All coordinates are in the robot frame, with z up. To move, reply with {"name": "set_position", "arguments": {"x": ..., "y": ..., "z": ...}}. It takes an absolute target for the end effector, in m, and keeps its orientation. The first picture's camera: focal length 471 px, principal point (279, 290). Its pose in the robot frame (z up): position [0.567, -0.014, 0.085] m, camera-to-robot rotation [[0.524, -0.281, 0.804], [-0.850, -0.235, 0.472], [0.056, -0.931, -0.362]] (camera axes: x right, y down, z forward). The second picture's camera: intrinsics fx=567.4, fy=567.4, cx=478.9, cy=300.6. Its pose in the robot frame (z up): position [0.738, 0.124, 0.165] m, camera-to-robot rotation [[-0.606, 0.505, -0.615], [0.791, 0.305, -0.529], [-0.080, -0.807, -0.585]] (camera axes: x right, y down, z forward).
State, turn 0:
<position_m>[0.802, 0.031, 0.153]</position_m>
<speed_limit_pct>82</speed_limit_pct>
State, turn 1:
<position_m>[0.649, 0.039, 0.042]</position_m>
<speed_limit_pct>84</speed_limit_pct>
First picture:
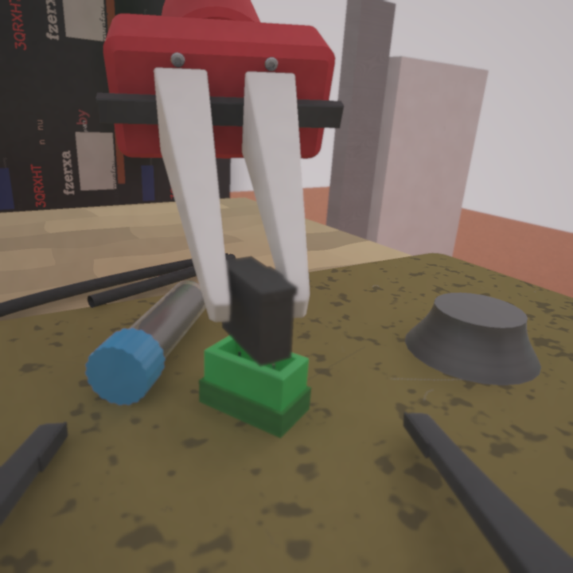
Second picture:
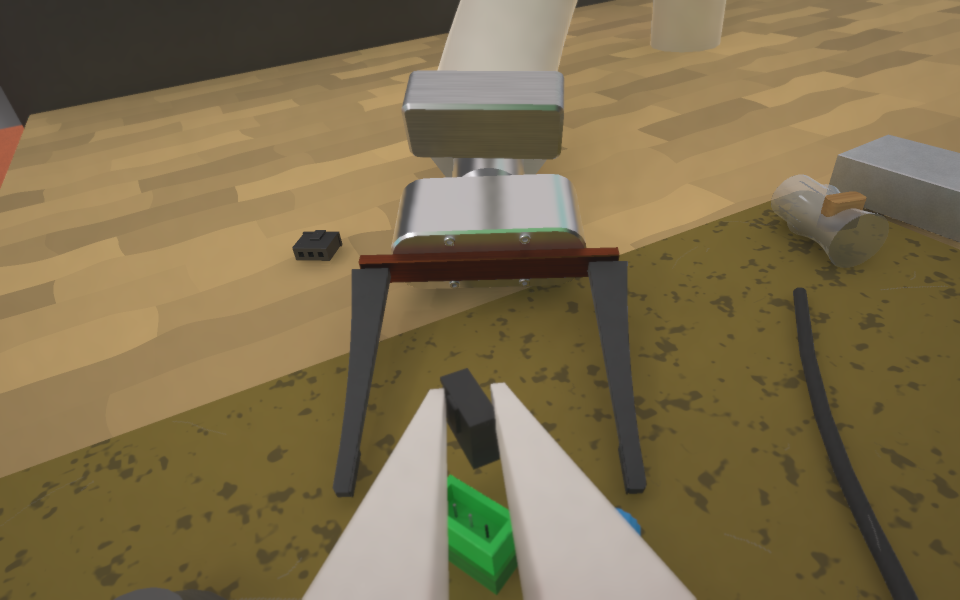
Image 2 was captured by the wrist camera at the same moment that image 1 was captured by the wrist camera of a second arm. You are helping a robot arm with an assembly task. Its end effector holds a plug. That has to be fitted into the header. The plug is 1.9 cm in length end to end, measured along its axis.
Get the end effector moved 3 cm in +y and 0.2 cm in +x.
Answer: {"name": "set_position", "arguments": {"x": 0.651, "y": 0.069, "z": 0.042}}
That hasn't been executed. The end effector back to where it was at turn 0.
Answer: {"name": "set_position", "arguments": {"x": 0.802, "y": 0.031, "z": 0.153}}
